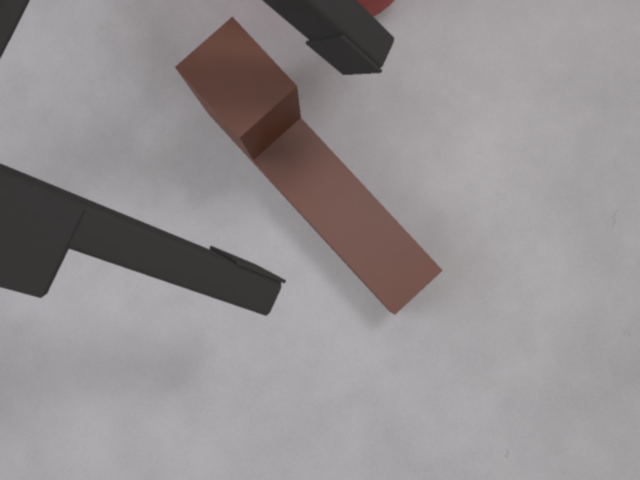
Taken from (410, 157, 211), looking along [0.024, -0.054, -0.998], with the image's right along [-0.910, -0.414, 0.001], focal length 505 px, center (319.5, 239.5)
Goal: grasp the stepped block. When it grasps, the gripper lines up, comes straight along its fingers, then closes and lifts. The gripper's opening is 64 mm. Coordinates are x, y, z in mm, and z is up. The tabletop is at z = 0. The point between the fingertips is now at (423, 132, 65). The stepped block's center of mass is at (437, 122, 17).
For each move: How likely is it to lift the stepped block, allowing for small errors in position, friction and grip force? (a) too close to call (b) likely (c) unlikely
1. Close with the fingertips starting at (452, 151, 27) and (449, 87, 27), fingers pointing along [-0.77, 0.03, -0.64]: b
